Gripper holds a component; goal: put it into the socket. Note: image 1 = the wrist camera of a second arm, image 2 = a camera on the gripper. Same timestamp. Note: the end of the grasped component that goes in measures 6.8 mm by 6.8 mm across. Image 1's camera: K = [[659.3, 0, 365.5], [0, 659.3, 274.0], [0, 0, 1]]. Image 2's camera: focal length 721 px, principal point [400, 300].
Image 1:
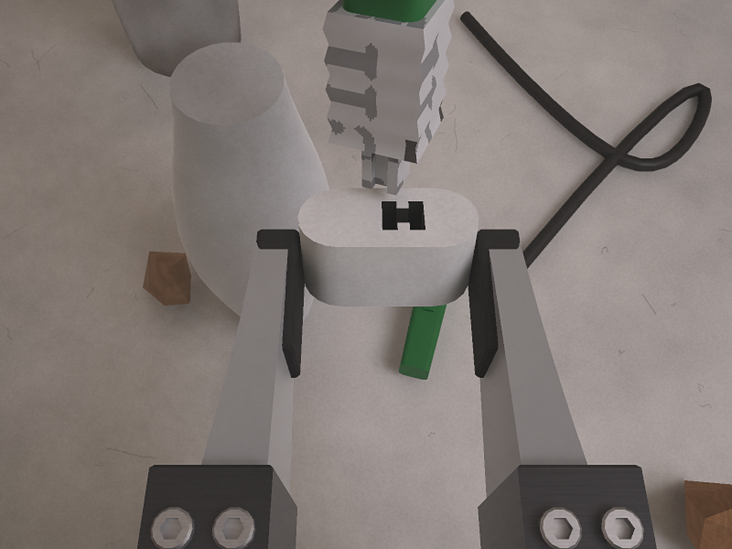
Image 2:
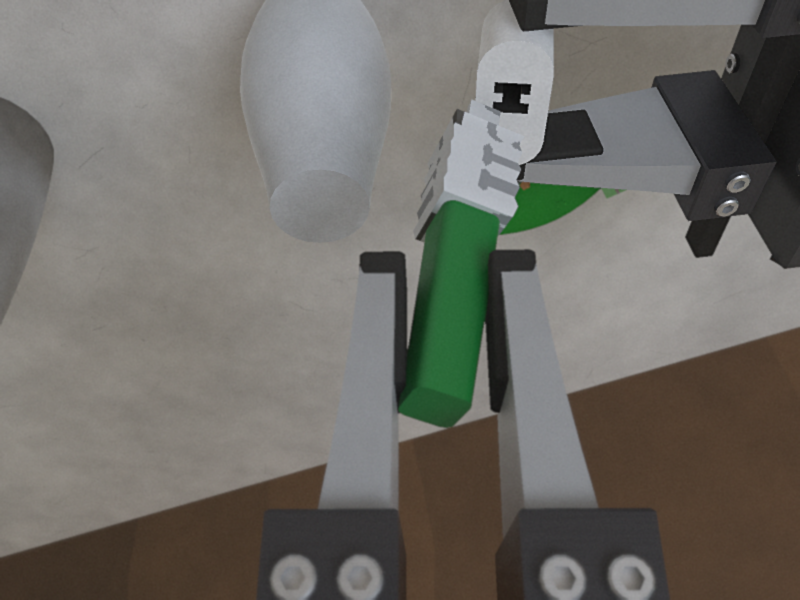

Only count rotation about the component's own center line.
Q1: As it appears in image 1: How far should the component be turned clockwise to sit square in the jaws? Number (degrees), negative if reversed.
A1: -21.8
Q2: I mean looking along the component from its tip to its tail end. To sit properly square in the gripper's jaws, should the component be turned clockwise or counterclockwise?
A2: Clockwise
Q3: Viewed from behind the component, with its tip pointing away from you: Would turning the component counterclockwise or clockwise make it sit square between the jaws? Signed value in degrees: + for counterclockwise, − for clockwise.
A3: +21.8
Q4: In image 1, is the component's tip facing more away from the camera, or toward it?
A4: Away
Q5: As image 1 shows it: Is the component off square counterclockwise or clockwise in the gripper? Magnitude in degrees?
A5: 21.8° clockwise
